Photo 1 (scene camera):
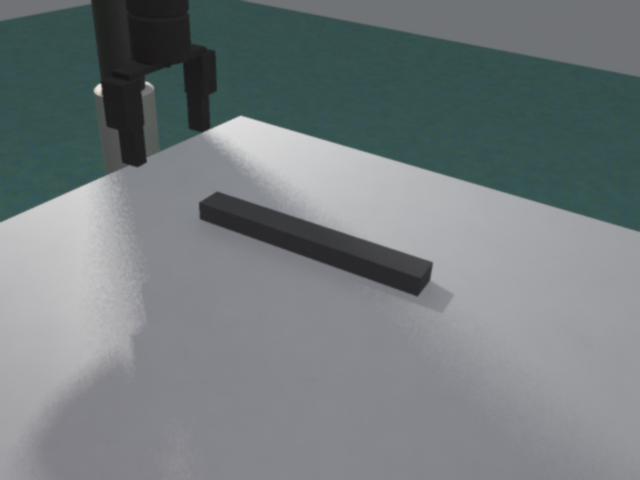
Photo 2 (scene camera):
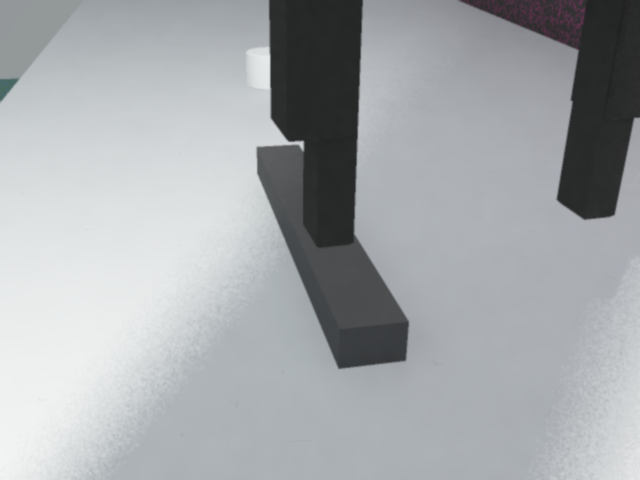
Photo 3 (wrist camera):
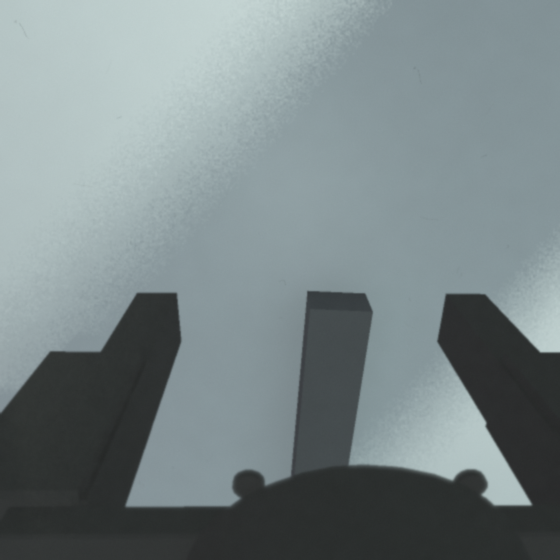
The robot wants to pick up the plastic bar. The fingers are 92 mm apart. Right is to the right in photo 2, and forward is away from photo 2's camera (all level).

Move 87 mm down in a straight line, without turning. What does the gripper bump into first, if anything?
The table
